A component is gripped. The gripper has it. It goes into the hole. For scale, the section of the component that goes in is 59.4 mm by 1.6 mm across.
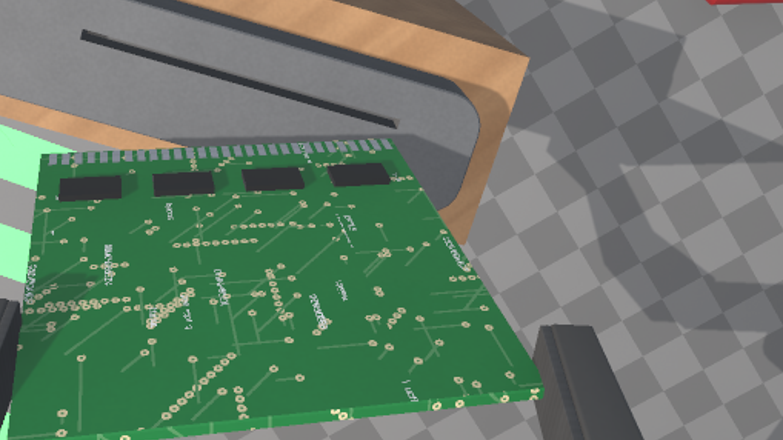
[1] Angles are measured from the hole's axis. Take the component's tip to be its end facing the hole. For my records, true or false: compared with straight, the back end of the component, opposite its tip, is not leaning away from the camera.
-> False
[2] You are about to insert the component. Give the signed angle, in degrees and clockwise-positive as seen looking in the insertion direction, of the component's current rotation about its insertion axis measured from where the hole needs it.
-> -14°
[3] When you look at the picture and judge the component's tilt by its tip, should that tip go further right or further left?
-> The tip should go further right.
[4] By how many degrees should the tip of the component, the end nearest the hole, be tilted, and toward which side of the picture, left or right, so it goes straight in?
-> 13° to the right
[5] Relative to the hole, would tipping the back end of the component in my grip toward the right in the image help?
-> No
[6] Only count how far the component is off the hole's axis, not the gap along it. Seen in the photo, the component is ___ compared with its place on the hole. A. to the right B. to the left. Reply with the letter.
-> B
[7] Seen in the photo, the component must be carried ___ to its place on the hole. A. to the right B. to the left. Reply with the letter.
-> A
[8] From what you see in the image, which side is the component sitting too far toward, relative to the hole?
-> The left
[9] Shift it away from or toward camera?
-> Toward
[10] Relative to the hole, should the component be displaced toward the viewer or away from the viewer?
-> Toward the viewer
